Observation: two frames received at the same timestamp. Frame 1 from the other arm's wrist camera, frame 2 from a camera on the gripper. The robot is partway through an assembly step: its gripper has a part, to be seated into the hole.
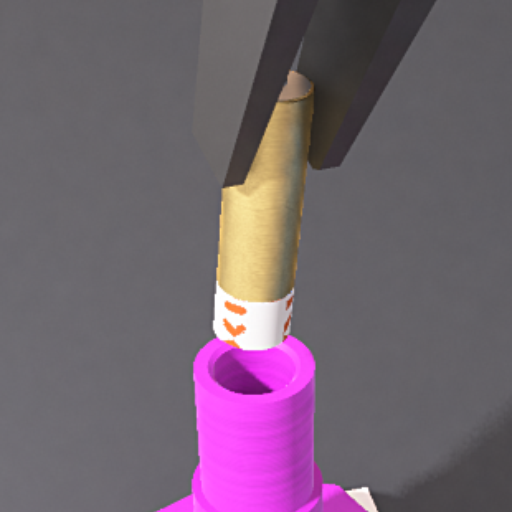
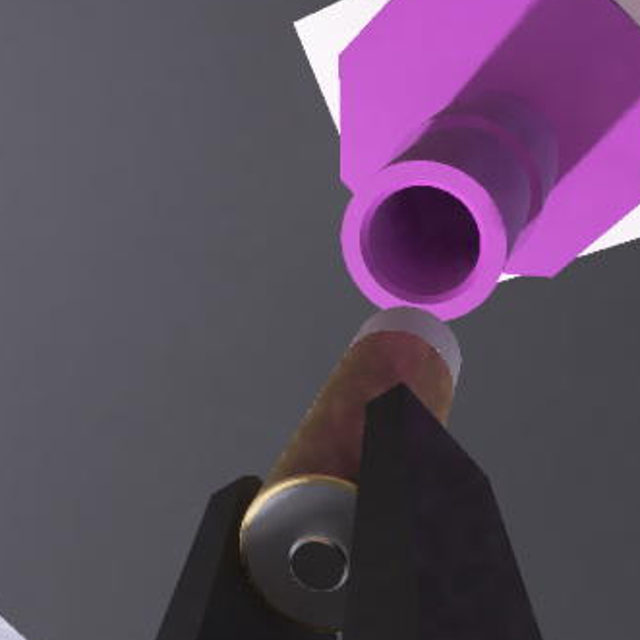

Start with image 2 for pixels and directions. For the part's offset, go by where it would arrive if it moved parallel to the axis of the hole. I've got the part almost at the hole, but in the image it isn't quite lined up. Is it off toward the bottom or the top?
bottom

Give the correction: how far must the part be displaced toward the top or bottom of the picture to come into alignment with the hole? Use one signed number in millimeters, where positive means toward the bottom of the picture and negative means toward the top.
-10.7 mm

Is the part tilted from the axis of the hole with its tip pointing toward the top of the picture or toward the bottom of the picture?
down

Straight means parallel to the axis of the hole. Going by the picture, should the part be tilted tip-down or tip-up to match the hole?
tip-up
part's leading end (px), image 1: (251, 329)
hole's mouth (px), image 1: (253, 365)
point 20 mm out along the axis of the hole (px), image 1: (251, 285)
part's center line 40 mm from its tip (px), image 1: (267, 138)
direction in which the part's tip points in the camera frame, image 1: [0.00, 0.81, 0.59]
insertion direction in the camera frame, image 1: [0.10, 0.78, 0.61]
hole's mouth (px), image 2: (421, 243)
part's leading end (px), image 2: (406, 357)
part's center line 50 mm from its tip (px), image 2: (321, 557)
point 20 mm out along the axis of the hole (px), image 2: (389, 284)
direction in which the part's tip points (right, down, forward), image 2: [0.23, -0.22, 0.95]
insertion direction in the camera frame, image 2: [0.31, -0.26, 0.91]
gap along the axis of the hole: 1.73 cm
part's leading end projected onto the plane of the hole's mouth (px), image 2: (432, 313)
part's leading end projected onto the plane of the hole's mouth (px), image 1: (253, 399)

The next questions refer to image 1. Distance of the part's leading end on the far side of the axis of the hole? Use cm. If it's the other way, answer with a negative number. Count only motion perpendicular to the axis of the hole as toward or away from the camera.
-1.09

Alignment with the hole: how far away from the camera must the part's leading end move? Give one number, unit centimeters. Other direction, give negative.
1.09
